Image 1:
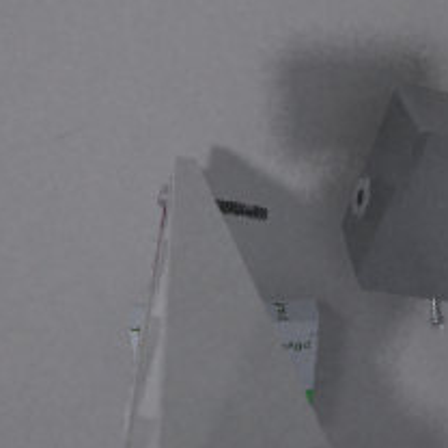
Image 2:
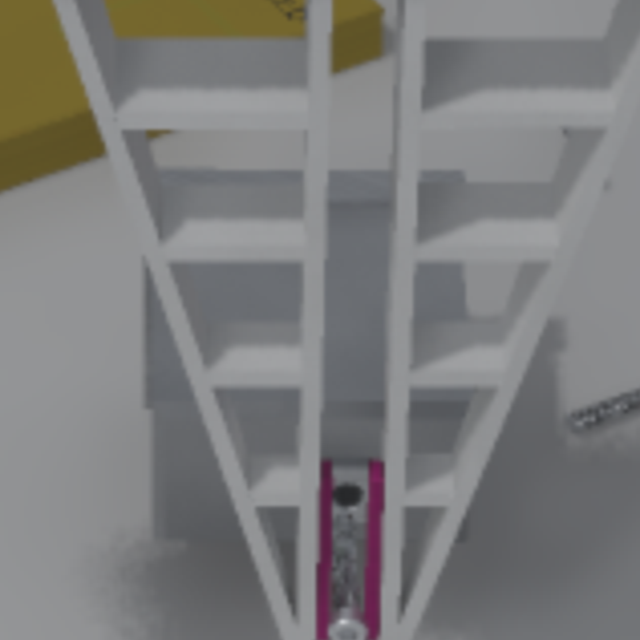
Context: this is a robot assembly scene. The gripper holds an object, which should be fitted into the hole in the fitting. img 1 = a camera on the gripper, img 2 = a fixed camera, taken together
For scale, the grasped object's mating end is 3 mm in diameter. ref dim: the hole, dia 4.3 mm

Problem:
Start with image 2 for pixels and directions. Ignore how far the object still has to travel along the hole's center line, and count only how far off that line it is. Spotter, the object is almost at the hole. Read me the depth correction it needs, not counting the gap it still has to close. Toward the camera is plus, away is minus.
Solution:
-17.4 mm
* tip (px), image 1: (266, 214)
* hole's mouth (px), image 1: (359, 197)
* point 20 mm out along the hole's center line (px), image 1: (278, 181)
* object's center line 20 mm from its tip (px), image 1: (170, 196)
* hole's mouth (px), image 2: (347, 496)
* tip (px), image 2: (342, 518)
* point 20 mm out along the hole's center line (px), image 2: (352, 595)
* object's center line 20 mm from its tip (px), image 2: (347, 623)
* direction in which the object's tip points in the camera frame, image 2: [-0.03, -0.63, 0.78]
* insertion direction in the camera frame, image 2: [-0.03, -0.63, 0.78]
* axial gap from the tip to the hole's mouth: 24.9 mm
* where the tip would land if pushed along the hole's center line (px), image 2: (336, 394)
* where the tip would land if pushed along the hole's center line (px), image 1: (378, 234)
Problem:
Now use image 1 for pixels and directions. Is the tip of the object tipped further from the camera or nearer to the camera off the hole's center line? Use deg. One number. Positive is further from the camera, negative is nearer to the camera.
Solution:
0
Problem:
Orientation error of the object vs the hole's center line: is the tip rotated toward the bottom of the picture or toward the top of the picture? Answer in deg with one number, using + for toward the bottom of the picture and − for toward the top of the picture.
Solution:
0
